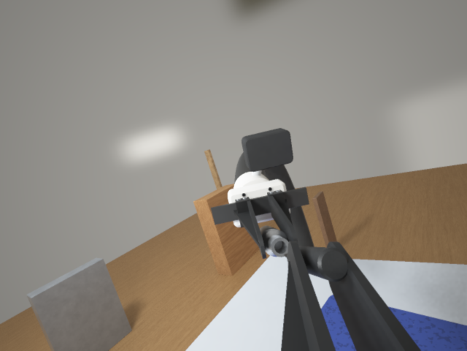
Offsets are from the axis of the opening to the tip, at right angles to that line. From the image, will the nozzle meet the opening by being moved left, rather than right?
No

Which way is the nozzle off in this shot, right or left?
It's off to the left.

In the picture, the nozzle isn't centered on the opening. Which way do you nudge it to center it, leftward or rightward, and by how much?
Rightward, 1 mm

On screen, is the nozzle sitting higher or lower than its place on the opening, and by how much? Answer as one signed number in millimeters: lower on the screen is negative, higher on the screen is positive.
-1 mm

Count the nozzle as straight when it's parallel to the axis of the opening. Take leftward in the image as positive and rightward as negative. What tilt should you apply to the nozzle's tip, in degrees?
-7°

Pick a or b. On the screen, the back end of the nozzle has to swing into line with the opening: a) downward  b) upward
a
